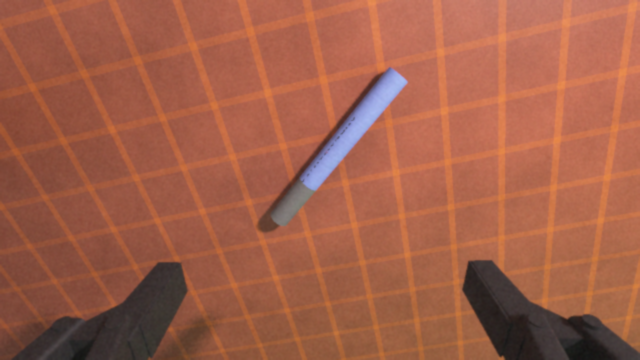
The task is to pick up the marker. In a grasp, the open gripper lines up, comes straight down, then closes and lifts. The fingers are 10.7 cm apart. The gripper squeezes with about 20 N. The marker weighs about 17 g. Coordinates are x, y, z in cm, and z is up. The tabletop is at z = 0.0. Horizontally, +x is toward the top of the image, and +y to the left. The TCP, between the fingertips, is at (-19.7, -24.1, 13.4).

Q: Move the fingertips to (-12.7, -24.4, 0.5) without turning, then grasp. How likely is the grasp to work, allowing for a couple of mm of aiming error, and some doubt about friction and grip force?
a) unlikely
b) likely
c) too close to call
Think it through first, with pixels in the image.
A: Open fingertips: (247, 62) and (408, 60)
Their height above the table: 0.5 cm
Way in: clear.
The fingers overlap it by 1.0 cm from their tips.
They only catch its edge, so the first finger pushes it aside.
Answer: a
